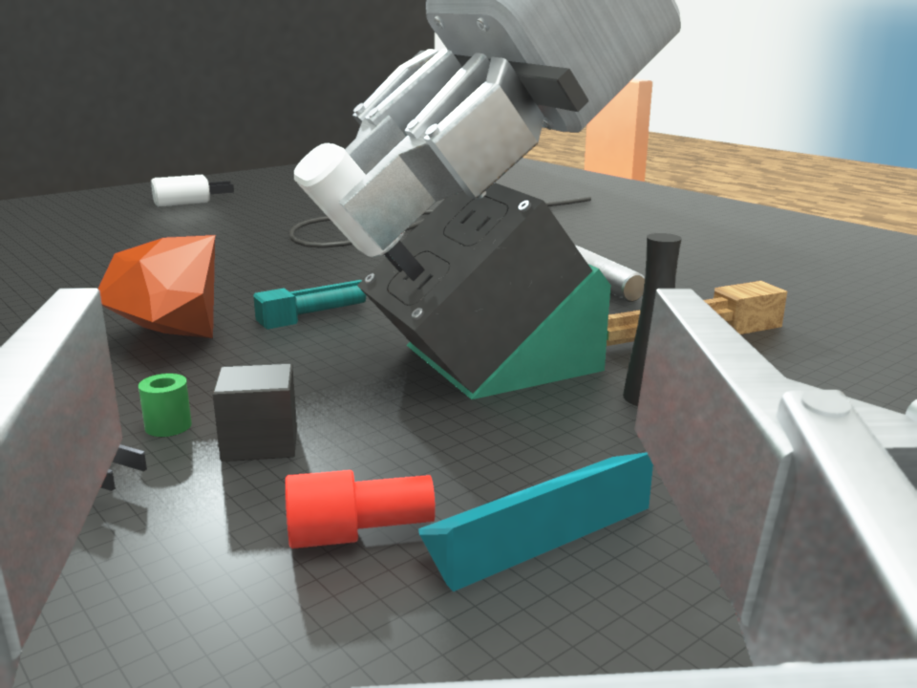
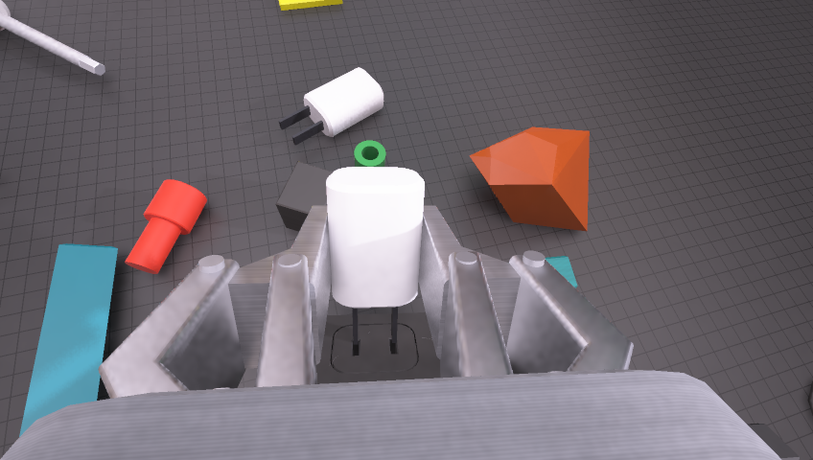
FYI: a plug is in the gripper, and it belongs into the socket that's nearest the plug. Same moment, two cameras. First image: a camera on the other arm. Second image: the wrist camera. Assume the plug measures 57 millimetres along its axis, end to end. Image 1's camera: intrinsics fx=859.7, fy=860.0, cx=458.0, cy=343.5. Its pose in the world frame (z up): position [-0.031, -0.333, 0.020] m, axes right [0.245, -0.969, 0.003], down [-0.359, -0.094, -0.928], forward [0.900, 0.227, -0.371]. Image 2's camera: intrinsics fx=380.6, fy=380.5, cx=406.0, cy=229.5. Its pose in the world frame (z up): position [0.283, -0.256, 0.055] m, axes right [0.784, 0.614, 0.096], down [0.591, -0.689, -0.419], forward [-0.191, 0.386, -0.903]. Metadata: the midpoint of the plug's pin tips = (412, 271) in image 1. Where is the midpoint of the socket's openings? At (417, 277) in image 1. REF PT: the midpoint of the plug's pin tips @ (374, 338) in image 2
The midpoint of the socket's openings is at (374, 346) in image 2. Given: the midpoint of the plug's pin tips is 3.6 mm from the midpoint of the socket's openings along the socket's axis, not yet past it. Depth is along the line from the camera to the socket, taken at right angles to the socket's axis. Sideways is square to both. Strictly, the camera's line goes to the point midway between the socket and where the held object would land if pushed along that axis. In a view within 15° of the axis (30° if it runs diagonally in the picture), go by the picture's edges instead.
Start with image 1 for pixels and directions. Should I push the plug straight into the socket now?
Yes. It's lined up and straight, so slide it straight in.
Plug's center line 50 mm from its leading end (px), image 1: (328, 176)
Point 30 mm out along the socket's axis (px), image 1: (370, 223)
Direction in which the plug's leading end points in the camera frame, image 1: [0.56, 0.62, 0.55]
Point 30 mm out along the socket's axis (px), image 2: (375, 271)
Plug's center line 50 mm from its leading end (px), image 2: (375, 199)
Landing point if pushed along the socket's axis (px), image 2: (374, 346)
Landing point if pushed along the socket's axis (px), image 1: (417, 277)
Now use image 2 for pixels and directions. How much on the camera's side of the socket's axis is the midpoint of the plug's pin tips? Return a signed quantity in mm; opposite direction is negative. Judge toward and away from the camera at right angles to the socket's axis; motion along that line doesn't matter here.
-0.1
